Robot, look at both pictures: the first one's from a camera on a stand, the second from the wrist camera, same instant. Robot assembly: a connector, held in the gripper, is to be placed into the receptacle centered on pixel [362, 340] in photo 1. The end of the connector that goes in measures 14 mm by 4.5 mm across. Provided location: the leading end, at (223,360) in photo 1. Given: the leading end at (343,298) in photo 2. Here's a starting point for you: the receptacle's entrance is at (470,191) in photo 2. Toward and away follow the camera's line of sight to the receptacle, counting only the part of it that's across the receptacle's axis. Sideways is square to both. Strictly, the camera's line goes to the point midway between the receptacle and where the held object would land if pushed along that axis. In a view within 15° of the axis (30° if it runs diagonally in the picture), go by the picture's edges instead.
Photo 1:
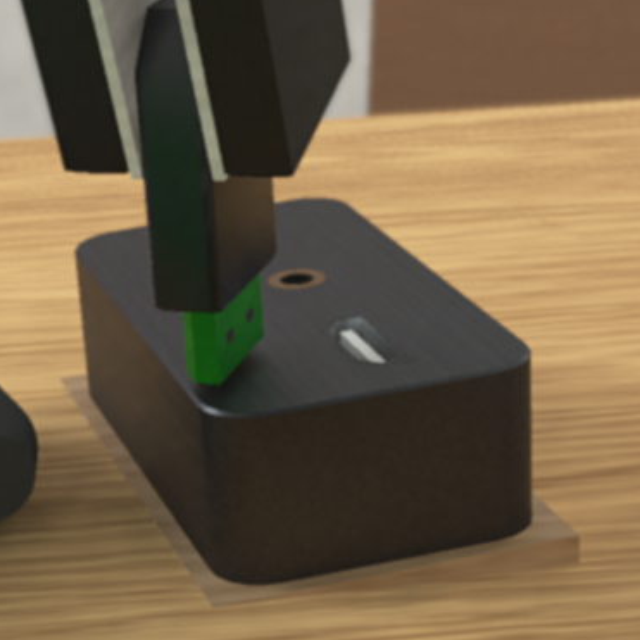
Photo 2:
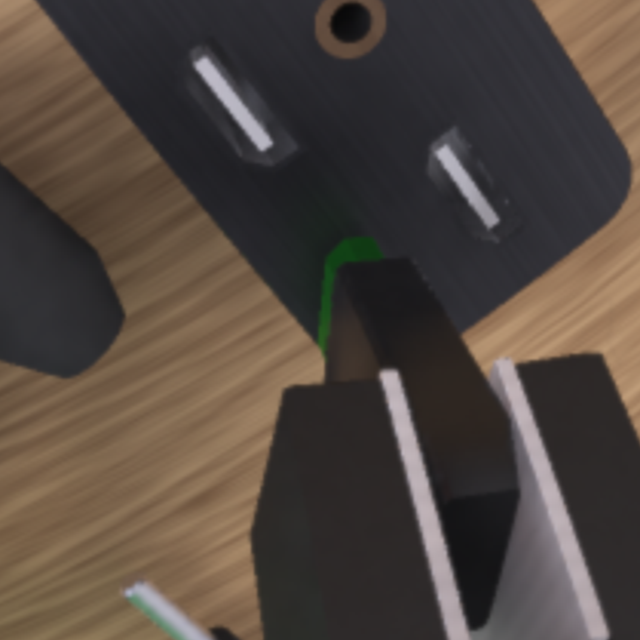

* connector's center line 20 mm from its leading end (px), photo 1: (210,184)
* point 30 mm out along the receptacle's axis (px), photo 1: (351,73)
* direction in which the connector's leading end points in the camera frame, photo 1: [0.13, 0.89, 0.43]
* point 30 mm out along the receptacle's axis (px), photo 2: (593,346)
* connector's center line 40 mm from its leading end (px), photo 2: (465,564)
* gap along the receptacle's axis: 1.0 mm
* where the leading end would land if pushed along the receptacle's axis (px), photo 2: (340,293)
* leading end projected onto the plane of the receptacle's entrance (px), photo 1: (223,369)
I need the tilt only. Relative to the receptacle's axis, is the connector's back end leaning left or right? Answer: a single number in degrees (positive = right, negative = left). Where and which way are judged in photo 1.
0
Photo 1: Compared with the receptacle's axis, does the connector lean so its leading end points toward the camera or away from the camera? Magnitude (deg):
0°
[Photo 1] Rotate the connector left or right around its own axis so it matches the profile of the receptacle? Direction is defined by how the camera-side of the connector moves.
right
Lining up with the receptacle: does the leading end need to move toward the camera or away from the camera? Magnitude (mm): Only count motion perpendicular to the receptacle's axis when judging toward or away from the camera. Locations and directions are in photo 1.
away, 5.6 mm
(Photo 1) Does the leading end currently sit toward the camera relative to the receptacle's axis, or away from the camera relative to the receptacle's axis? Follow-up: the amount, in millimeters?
toward, 5.6 mm
